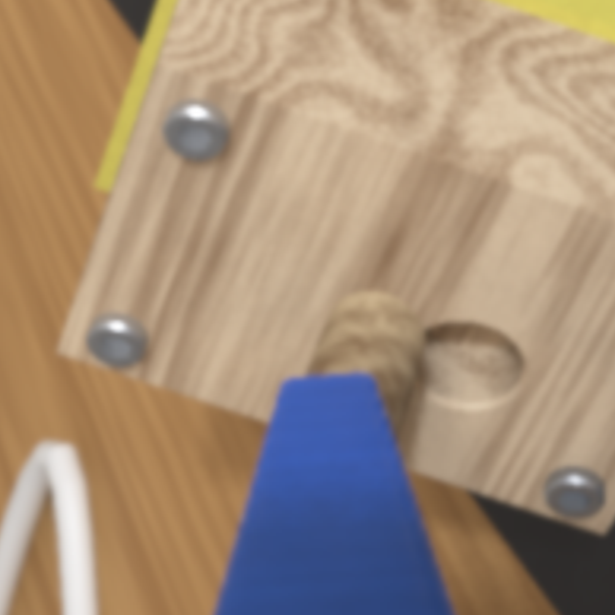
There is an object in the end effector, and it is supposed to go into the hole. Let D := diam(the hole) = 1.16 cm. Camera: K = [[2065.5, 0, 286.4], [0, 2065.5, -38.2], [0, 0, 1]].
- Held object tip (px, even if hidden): x=376, y=332
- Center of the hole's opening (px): x=465, y=366
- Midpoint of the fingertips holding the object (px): x=337, y=481
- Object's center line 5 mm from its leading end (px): x=366, y=362
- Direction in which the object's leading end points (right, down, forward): [0.22, -0.37, 0.90]
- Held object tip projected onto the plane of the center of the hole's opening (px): x=389, y=251
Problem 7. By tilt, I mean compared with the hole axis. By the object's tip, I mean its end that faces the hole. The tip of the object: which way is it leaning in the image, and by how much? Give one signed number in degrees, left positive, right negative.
-5°
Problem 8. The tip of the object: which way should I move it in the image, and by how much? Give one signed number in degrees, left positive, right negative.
5°
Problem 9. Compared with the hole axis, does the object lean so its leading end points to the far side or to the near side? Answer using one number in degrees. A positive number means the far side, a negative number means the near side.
12
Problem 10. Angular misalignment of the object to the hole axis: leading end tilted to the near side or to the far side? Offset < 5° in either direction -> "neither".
Far side
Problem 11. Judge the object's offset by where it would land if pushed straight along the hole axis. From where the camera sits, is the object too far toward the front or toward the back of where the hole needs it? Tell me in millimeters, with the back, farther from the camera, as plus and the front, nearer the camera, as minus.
-14.1 mm
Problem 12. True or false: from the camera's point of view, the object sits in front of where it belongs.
True
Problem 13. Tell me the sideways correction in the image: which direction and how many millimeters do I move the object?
Right, 9.0 mm
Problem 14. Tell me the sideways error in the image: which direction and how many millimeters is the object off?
Left, 9.0 mm
